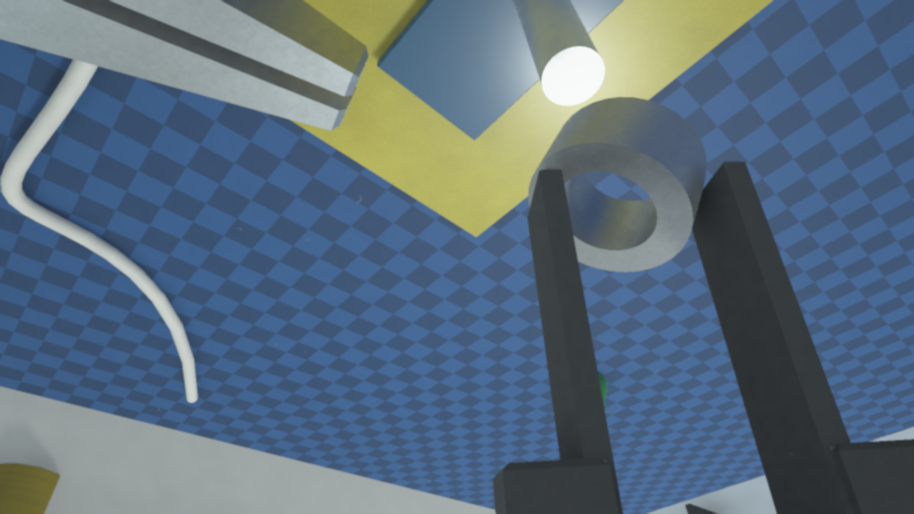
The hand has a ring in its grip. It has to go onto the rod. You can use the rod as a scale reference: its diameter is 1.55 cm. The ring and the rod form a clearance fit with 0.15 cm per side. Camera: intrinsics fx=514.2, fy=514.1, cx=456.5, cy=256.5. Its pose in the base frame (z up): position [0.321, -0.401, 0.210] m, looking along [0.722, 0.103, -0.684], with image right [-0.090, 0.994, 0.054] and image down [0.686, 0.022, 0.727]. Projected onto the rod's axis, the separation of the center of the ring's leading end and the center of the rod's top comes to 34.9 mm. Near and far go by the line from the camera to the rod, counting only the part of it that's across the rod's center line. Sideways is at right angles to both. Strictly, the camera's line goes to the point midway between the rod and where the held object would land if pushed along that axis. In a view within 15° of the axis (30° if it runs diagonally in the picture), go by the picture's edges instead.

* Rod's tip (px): (573, 77)
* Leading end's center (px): (625, 164)
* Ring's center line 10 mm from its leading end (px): (613, 194)
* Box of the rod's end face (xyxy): [541, 46, 604, 105]
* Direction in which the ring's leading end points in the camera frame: [0.44, -0.67, 0.59]
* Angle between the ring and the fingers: 33 deg
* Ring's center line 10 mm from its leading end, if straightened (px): (640, 196)
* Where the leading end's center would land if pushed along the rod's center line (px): (586, 79)
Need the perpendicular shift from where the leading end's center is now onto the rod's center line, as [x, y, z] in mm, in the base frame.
[-0.5, -3.7, 0.0]
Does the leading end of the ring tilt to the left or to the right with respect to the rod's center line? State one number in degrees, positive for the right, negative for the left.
26
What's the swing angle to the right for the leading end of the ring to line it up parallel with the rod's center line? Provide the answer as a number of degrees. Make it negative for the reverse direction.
-26
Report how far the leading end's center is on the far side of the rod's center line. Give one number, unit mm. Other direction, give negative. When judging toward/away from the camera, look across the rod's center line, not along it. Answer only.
2.5
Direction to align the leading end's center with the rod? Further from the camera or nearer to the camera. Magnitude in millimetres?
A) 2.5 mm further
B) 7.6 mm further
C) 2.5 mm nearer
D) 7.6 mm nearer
C
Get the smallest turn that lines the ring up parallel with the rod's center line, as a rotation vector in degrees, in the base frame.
[-29, -4, 0]
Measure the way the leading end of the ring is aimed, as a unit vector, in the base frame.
[-0.07, 0.49, -0.87]
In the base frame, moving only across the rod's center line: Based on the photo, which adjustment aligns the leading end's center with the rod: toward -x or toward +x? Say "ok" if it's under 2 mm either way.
ok
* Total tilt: 29 deg
